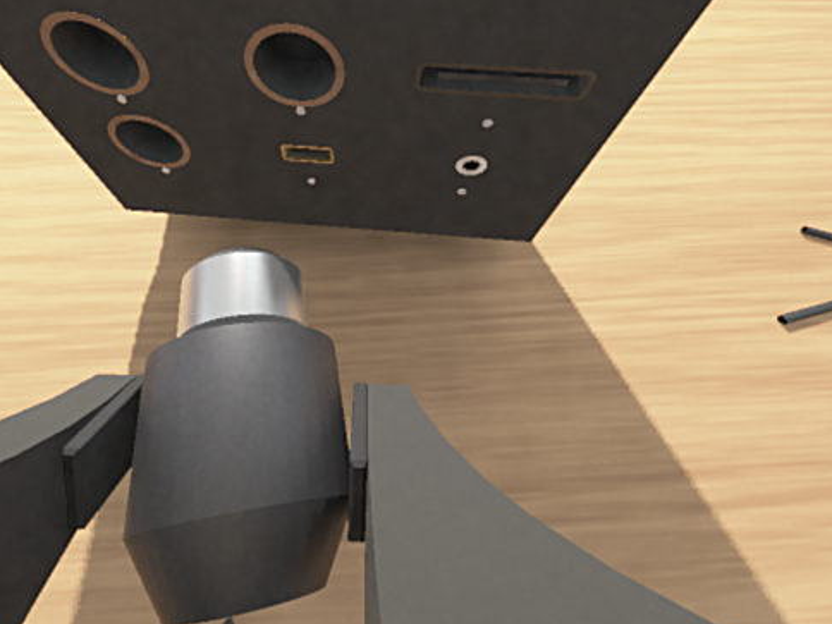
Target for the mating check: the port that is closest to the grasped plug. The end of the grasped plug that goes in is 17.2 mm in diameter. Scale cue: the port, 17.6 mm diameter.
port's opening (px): (294, 69)
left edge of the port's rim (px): (252, 55)
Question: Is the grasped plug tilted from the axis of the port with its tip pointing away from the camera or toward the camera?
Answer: away
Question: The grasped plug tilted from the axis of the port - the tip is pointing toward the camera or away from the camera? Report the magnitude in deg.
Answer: away, 9°
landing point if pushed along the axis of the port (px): (294, 69)
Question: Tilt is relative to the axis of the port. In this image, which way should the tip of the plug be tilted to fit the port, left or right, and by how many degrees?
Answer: Right, 12 degrees
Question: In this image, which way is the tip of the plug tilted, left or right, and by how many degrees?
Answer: Left, 12 degrees
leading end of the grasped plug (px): (244, 268)
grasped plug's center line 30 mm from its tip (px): (246, 504)
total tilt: 15°
